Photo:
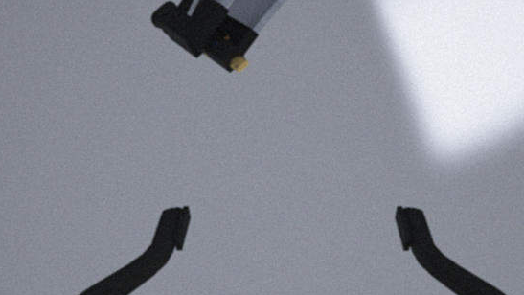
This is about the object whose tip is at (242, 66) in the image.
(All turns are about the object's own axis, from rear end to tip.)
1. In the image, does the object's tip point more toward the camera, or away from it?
toward
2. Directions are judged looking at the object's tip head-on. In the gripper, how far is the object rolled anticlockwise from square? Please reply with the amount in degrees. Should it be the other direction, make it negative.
-18
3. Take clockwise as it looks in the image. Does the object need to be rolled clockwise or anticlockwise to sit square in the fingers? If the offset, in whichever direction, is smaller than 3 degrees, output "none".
anticlockwise
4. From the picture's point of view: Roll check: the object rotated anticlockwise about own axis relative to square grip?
no
